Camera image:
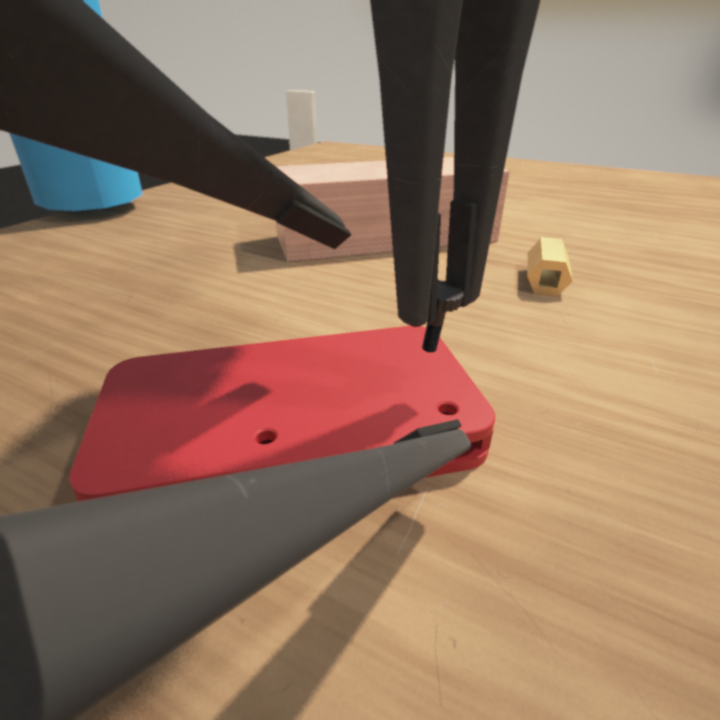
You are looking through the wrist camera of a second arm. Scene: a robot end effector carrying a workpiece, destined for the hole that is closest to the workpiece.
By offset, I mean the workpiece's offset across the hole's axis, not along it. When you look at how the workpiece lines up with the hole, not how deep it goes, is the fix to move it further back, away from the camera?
No
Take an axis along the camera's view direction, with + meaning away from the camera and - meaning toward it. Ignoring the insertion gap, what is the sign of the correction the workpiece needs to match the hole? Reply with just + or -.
-
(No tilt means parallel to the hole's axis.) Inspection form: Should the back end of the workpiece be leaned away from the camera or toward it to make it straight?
The back end should be leaned 4° away from the camera.
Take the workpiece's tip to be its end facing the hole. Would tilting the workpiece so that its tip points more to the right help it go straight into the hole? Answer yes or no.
yes
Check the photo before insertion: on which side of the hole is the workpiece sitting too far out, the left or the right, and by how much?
The left, 7.8 mm
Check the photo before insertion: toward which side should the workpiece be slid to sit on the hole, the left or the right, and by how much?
The right, 7.8 mm
